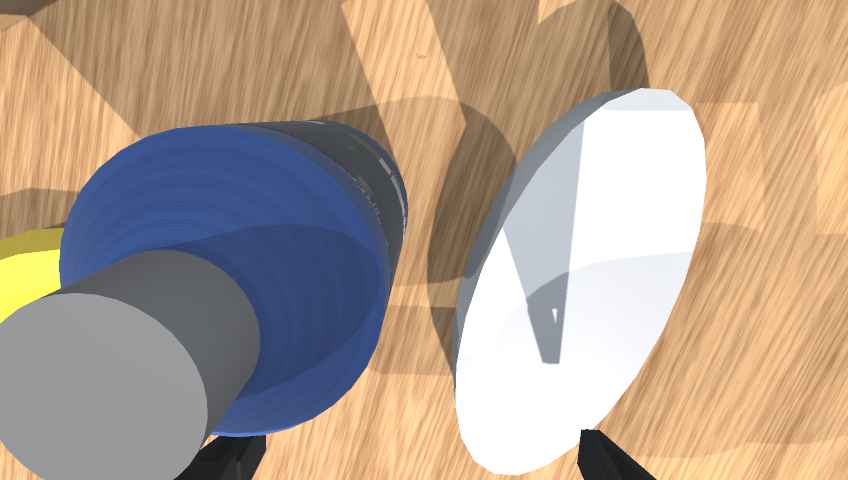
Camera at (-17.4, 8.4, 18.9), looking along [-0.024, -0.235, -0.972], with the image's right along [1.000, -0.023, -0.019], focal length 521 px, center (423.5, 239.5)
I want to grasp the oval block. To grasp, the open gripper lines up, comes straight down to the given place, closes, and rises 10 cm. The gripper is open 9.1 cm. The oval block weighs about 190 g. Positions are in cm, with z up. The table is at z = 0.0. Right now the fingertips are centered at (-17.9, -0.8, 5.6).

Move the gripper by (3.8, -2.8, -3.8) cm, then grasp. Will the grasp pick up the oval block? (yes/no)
no

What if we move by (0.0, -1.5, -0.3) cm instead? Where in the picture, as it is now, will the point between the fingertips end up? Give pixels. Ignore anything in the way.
(423, 479)

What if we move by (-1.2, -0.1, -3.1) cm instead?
(389, 388)
